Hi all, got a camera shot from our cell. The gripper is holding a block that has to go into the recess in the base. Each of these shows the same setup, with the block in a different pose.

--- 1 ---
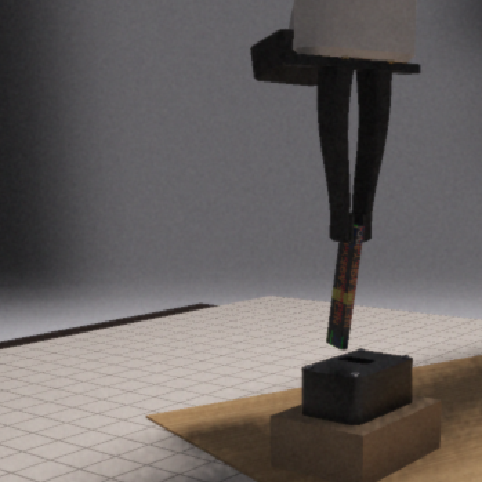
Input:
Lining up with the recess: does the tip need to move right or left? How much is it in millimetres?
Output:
13.5 mm right

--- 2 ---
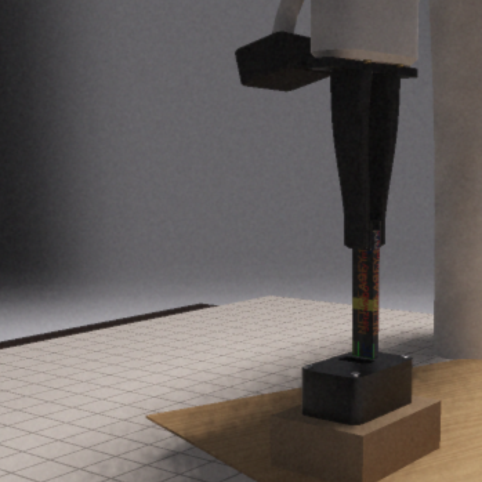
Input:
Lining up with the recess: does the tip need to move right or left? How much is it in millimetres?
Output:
5.7 mm left

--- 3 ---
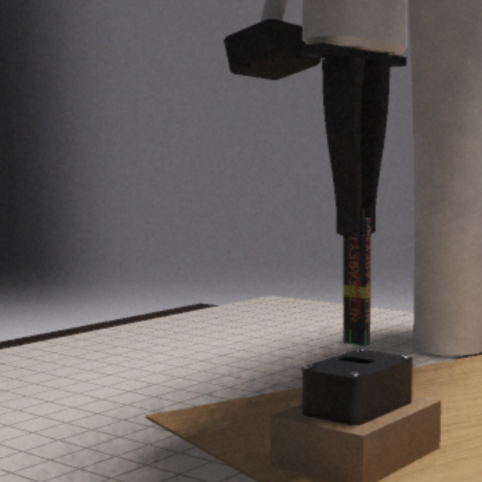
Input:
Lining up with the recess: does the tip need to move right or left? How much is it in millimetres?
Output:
0.0 mm

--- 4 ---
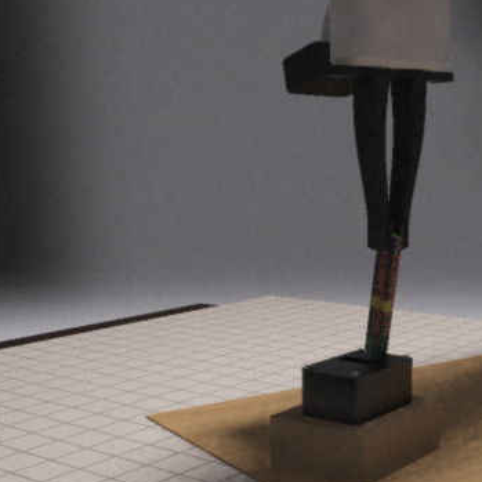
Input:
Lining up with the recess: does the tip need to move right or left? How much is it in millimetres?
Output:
12.7 mm left

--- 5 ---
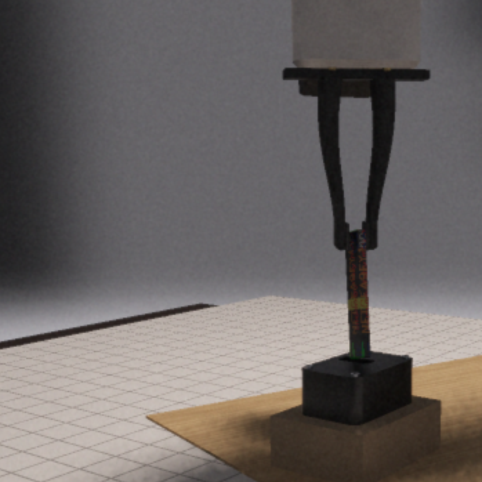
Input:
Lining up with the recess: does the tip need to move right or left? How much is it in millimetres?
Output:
2.5 mm left

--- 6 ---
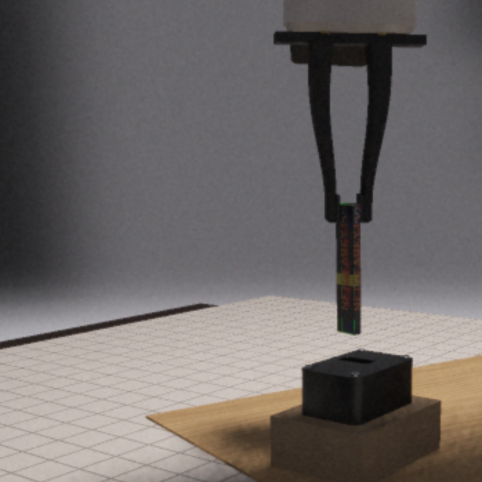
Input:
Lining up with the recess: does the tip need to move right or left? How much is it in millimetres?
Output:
5.1 mm right

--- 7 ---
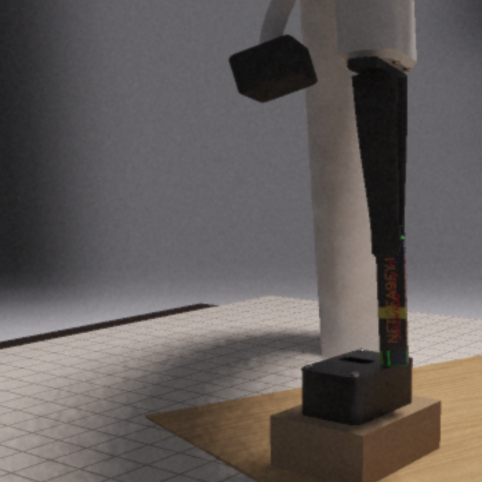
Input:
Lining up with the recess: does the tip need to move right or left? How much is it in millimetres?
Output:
24.9 mm left
